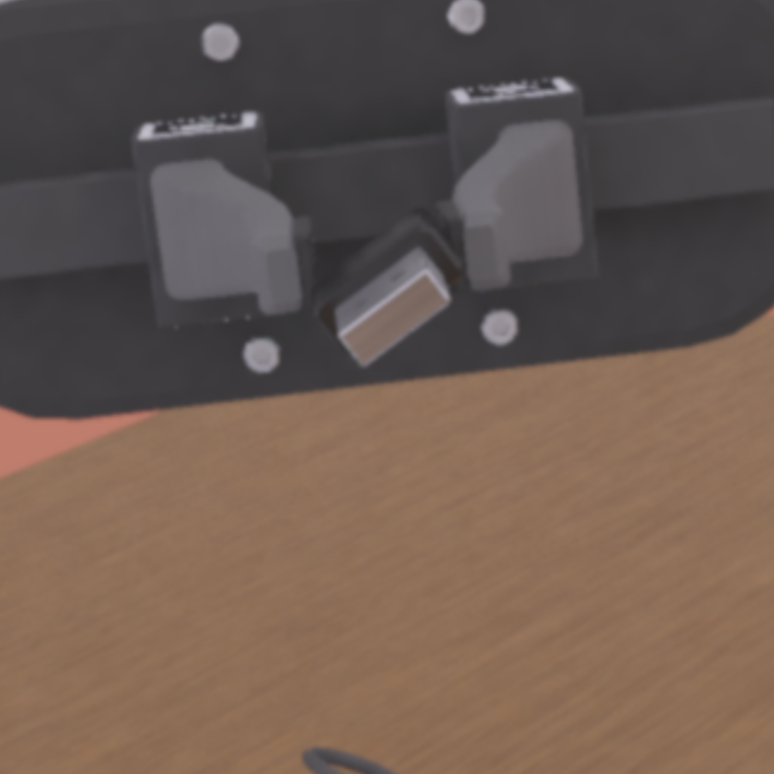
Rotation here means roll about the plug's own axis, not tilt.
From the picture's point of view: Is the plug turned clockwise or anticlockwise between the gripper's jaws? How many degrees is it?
Anticlockwise, 31°
